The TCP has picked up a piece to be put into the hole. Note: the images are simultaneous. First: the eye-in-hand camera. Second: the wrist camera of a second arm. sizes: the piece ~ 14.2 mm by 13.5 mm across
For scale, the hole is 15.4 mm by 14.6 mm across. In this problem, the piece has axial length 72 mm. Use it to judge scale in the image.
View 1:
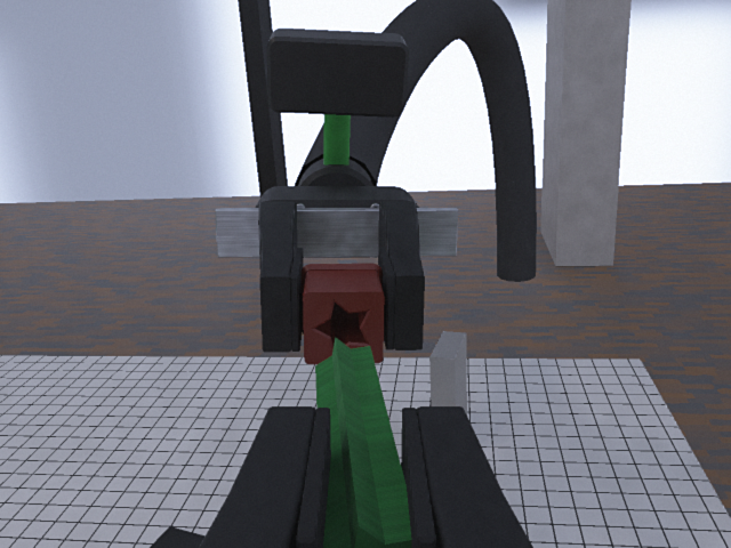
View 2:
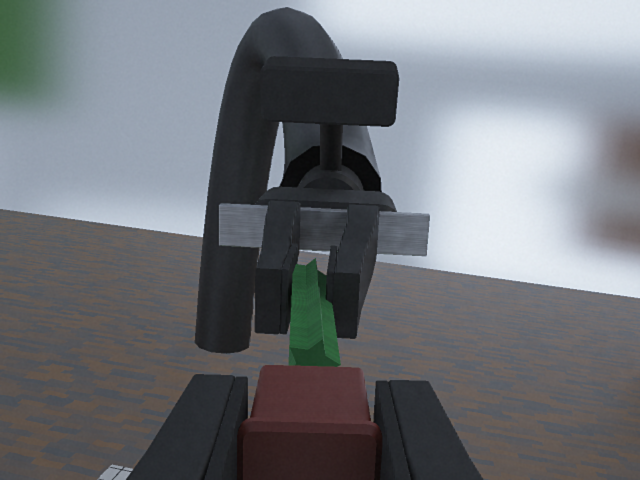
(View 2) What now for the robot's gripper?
It's lined up and straight, so slide it straight in.
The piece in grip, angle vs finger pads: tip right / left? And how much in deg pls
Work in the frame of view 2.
right, 5.1°
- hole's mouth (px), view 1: [343, 328]
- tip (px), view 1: [345, 364]
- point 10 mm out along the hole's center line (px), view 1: [344, 342]
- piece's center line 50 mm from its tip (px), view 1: [363, 479]
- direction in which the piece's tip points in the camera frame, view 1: [-0.09, -0.26, 0.96]
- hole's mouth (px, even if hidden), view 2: [310, 410]
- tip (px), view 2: [312, 363]
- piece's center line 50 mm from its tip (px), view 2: [309, 295]
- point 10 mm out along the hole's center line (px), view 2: [311, 388]
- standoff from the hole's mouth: 23 mm
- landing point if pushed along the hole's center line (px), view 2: [310, 412]
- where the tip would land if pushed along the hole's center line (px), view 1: [343, 329]
